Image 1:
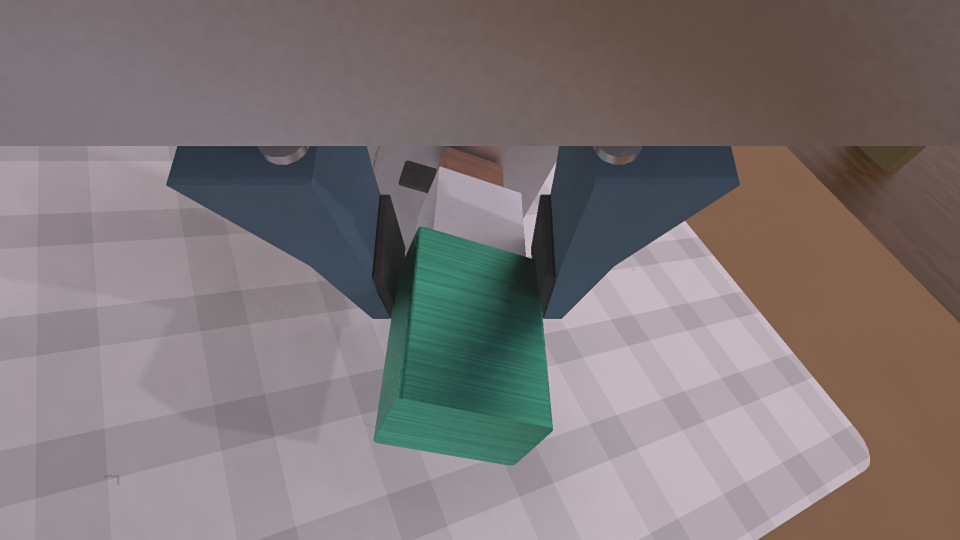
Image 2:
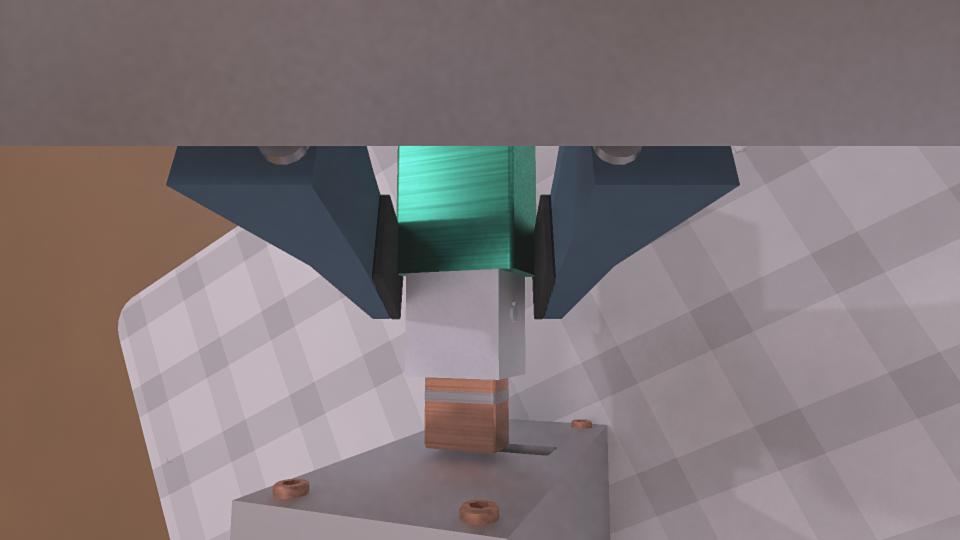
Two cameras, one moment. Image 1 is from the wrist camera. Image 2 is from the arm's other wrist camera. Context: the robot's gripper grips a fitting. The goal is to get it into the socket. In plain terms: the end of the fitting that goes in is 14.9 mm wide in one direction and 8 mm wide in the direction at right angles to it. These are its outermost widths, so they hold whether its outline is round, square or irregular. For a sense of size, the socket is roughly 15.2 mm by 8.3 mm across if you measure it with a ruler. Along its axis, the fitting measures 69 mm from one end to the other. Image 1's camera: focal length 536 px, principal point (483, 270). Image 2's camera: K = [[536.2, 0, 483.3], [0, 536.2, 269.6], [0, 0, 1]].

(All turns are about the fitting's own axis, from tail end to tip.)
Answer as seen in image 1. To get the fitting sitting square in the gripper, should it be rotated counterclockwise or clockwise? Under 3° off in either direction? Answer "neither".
counterclockwise
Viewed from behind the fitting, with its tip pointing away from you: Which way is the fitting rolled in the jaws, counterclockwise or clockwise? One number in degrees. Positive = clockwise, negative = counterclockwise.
22
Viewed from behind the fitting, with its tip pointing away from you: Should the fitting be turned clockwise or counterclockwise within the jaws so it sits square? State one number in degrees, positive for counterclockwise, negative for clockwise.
22
